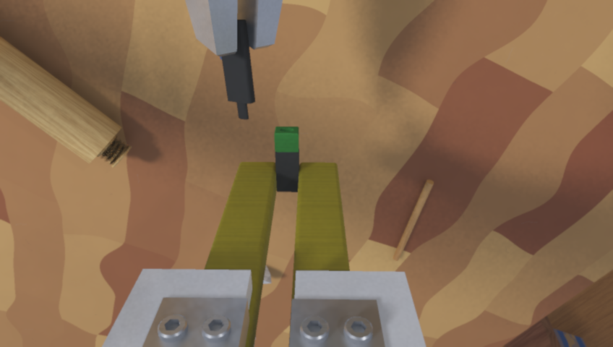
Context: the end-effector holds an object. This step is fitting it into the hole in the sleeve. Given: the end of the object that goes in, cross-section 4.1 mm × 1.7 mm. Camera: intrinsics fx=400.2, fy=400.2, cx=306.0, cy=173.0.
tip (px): [243, 118]
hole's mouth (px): [286, 129]
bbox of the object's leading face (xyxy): [238, 117, 248, 119]
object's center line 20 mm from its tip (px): [235, 56]

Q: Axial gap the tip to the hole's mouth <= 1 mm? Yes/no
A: no
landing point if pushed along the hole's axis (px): [244, 127]

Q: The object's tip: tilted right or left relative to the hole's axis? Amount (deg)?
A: right, 2 degrees

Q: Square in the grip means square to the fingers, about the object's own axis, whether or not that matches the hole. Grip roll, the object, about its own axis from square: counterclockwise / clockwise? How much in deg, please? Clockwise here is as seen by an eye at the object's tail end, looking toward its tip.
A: Hard to tell from this view: probably between 1 degree clockwise and 37 degrees counterclockwise. I'd look again from closer, or from another side.

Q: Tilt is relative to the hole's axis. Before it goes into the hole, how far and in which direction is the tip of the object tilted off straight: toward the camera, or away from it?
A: 7° toward the camera

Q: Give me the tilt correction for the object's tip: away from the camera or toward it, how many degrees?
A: Away from the camera, 7°

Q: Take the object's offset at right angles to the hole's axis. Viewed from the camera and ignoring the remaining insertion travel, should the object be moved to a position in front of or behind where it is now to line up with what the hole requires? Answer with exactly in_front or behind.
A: in_front

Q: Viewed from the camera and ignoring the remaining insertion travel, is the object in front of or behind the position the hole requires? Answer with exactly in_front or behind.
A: behind

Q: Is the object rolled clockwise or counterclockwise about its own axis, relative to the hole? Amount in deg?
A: Can't tell exactly from this view: probably between 43 degrees clockwise and 5 degrees clockwise. I'd look again from closer, or from another side.
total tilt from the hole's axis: 7 degrees
